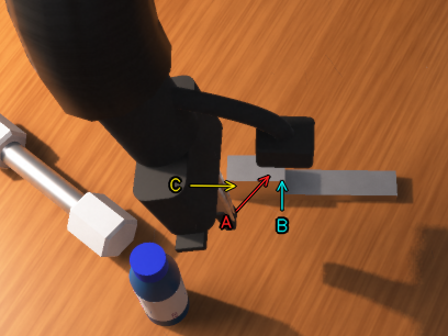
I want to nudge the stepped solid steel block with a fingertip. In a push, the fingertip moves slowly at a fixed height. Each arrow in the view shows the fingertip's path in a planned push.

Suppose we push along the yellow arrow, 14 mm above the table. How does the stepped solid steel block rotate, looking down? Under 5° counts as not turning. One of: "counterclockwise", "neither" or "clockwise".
neither
